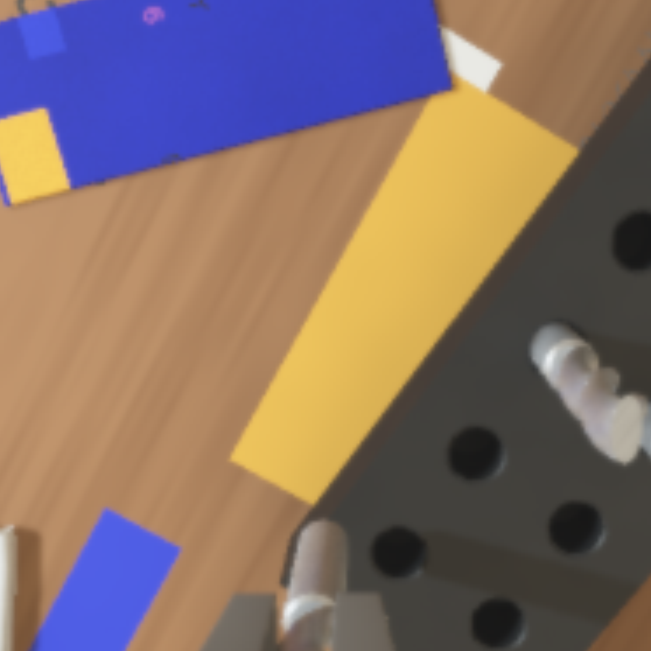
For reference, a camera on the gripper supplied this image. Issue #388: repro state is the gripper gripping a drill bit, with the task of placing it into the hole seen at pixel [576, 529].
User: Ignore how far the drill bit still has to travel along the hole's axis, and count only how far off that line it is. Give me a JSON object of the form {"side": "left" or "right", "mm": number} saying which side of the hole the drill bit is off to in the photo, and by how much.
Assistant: {"side": "left", "mm": 36.0}

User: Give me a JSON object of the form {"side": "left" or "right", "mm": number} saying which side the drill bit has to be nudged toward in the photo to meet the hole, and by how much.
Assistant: {"side": "right", "mm": 36.0}

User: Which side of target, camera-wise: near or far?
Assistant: Near.
